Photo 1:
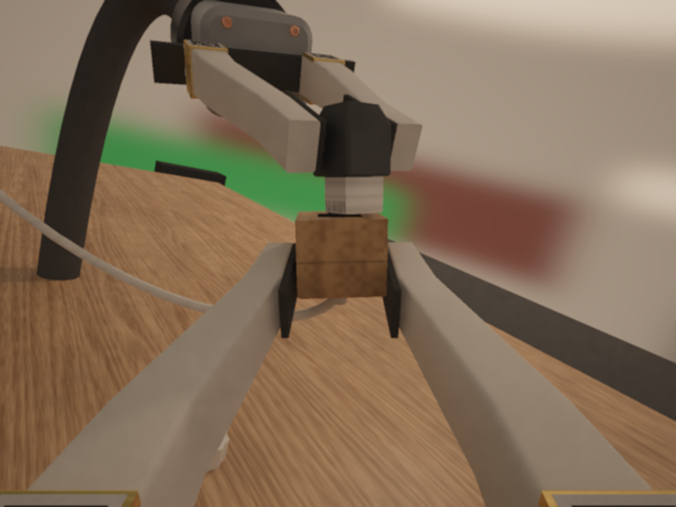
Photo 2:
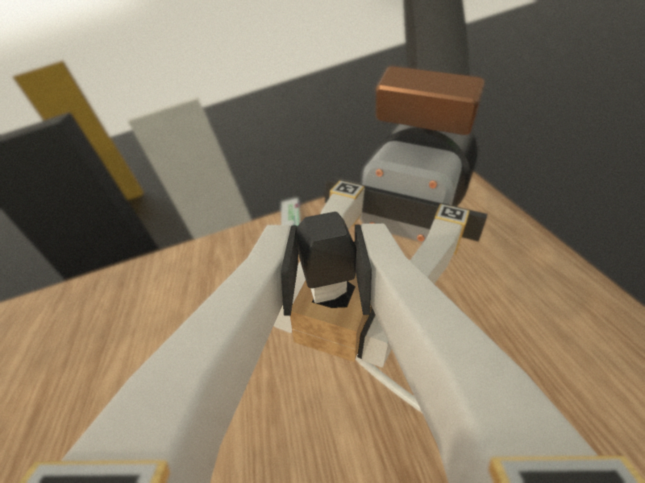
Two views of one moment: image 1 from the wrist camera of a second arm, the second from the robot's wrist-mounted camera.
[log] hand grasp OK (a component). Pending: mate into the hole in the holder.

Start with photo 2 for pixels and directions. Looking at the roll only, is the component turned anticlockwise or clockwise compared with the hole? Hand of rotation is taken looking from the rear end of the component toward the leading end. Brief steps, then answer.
Across its leading end, its midline runs from (310, 288) to (342, 281)
Matched to the hole, that would run from (311, 281) to (342, 289)
So it's rolled about 35° anticlockwise
Final answer: anticlockwise

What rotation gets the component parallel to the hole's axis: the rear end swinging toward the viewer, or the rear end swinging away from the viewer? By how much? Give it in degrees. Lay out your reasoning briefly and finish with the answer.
If it were straight, the component would be seen about 39° from end-on
It's seen about 39° from end-on
Its rear end leans 39 - 39 = 0°
Final answer: 0°

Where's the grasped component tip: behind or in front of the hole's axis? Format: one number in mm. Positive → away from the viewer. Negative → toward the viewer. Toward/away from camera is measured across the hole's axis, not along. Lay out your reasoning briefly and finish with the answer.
Photo 2: leading end at (326, 285), hole at (334, 292)
Photo 1: leading end at (351, 212), hole at (339, 214)
Let g be the gap along the axis, d the offset away from photo 2's camera, and s the offset to the right in photo 2
s ≈ -3.2 mm
In photo 2 it looks 2.7 mm out along the axis: 0.61 g + 0.79 d + 0.01 s = 2.7
In photo 1 it looks 0.8 mm out along the axis: 1.0 g - 0.09 d - 0.04 s = 0.8
Solving: g = 0.9 mm, d = 2.7 mm
Final answer: 2.7

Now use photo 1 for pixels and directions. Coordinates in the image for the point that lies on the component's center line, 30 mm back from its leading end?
(351, 114)

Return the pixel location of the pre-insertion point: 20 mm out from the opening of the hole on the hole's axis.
(338, 151)

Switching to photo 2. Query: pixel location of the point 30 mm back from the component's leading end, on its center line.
(325, 231)

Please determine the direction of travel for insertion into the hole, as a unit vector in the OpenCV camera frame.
[0.02, 0.70, 0.71]

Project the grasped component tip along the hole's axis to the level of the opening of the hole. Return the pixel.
(326, 286)

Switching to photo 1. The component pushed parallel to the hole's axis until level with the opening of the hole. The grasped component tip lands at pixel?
(351, 215)
